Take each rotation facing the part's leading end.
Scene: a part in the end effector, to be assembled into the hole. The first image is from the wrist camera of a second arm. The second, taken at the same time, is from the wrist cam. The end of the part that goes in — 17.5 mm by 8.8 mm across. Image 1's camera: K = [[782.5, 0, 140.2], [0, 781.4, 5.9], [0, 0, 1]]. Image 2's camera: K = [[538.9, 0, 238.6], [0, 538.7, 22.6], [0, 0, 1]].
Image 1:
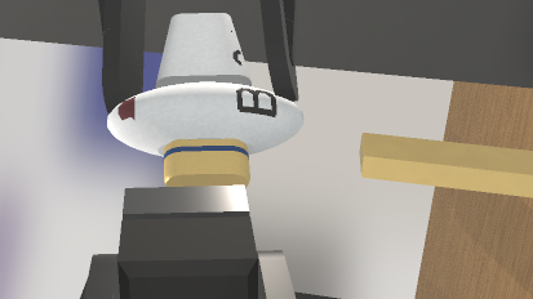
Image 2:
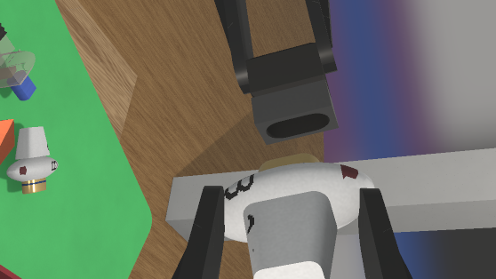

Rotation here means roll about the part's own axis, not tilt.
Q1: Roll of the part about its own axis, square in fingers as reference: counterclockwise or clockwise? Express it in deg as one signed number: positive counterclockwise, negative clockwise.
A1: -14
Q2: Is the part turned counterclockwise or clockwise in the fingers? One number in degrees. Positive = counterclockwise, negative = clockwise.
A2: -14
